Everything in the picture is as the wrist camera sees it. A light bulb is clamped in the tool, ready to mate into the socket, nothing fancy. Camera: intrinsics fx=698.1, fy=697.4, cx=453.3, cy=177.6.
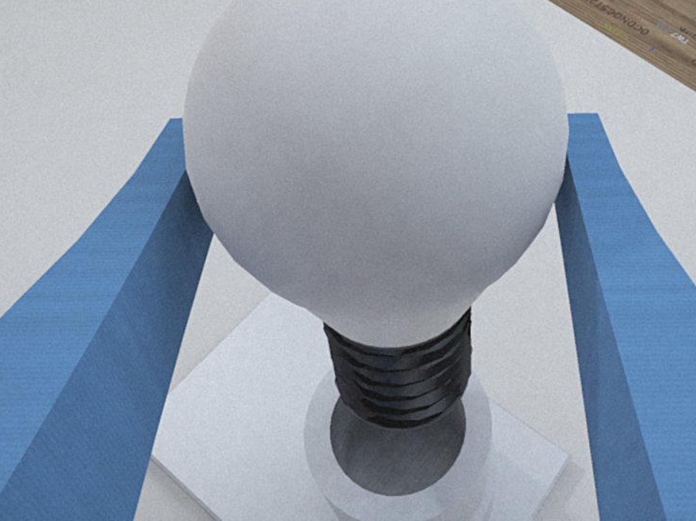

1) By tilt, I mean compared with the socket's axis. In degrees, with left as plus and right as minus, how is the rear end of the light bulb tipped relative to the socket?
-3°
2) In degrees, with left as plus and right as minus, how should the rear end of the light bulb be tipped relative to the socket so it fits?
+3°
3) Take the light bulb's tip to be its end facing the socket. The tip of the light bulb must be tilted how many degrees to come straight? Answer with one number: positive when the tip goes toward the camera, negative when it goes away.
-10°
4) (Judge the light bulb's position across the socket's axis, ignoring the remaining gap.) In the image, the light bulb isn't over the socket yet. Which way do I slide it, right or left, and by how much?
Left, 3.0 mm
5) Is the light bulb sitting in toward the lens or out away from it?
out
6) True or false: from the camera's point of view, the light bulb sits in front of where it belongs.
False
